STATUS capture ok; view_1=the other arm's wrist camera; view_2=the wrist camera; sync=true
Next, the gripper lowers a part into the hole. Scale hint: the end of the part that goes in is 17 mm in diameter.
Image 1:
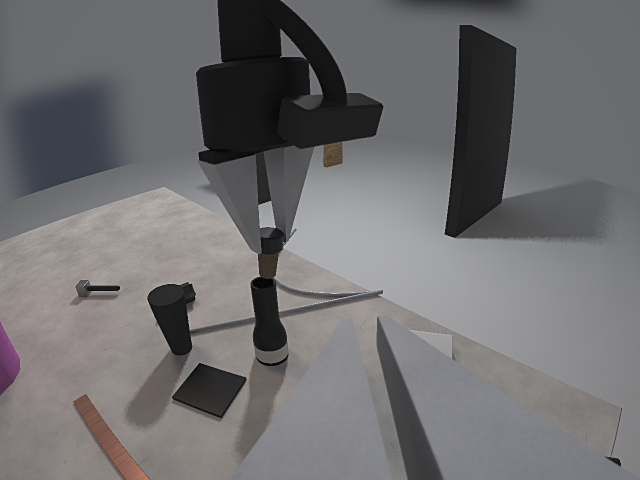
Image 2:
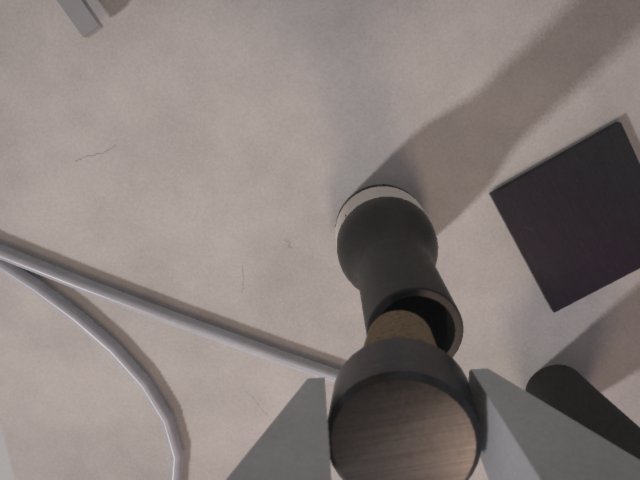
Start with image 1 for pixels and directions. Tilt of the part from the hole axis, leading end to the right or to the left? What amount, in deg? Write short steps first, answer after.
Leading end at (267, 274)
30 mm back along its center line: (268, 241)
If it were straight, that would be at (264, 241)
The difference has a component of 4.4 px to the right
At about 1.26 px/mm, that's 4.4 / 1.26 = 3.5 mm
Its rear end leans asin(3.5 / 30) = 7° that way, so its leading end points to the left
Answer: 7° left
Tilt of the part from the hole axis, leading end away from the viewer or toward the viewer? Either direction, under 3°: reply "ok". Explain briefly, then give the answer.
If it were straight, the part would be seen about 59° from end-on
It's seen about 61° from end-on
Its rear end leans 61 - 59 = 2° away from the viewer, so its leading end points toward the viewer
Answer: ok
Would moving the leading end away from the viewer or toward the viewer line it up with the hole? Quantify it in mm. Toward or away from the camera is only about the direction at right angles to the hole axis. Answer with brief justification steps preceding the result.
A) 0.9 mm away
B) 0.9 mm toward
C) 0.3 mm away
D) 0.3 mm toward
Image 1: leading end at (267, 274), hole at (262, 282)
Image 2: leading end at (399, 340), hole at (415, 333)
Let g be the gap along the axis, d the offset away from image 1's camera, and s the offset to the right in image 1
s ≈ 4.6 mm
In image 1 it looks 6.3 mm out along the axis: 0.85 g + 0.53 d = 6.3
In image 2 it looks -3.7 mm across the axis (right is positive): -0.76 d - 0.65 s = -3.7
Solving: g = 6.8 mm, d = 0.9 mm
Answer: B
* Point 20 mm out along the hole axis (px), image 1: (260, 261)
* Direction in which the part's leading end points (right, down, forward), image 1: [-0.09, 0.91, 0.40]
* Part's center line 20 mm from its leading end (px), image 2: (400, 387)
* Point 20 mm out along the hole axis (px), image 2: (430, 379)
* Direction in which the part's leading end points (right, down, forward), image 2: [0.11, -0.26, 0.96]
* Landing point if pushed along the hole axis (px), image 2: (395, 326)
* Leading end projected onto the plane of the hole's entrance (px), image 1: (268, 281)
